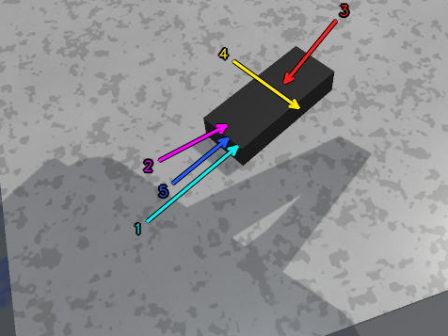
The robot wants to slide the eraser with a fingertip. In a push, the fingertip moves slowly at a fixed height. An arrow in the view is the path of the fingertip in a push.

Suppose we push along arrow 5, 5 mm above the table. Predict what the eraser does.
It slides along with almost no turn.
